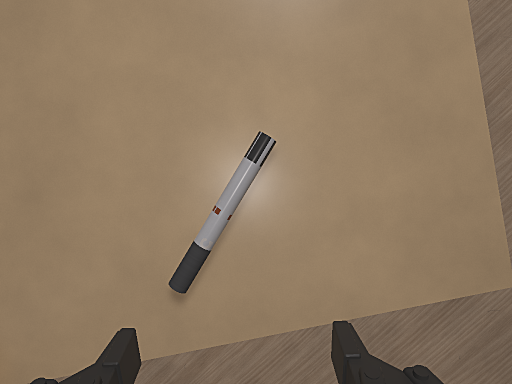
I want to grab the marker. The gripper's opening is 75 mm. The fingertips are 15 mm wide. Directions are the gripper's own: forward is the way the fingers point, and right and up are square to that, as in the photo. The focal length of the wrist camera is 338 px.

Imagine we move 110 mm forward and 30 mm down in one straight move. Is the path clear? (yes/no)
yes
